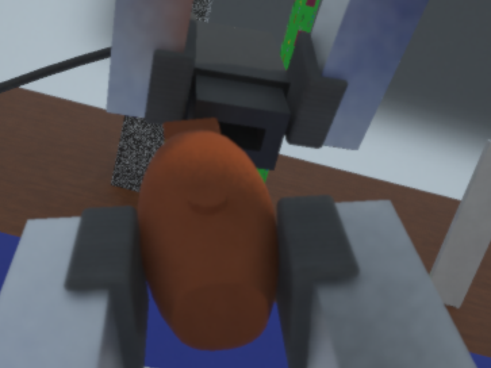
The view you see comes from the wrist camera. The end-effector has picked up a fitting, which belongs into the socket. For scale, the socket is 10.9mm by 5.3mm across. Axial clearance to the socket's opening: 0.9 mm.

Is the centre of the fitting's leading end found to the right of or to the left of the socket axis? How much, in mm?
Left, 9.1 mm
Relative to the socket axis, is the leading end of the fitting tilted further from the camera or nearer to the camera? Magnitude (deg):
Nearer, 1 degree
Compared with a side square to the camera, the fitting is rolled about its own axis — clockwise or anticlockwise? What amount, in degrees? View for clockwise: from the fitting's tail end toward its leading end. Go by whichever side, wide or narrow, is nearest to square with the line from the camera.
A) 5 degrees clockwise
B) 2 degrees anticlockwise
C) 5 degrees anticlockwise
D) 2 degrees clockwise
A
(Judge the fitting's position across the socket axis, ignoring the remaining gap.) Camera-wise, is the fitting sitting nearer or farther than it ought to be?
nearer
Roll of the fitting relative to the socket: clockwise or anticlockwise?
Anticlockwise
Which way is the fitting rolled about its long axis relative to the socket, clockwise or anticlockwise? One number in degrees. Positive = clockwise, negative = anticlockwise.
-13
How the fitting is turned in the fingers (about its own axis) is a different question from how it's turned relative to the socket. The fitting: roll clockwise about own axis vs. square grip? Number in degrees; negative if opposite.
0
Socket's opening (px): [236, 136]
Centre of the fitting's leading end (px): [190, 130]
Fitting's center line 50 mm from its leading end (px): [219, 310]
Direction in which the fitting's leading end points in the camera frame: [-0.07, -0.58, 0.81]
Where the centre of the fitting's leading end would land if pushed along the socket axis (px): [190, 128]
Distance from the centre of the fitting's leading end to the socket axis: 9.5 mm
